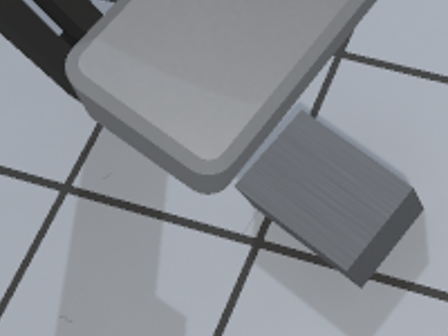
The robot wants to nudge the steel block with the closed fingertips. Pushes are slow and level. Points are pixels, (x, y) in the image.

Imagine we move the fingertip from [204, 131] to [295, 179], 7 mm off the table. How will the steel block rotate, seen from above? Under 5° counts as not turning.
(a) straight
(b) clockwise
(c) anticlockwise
a
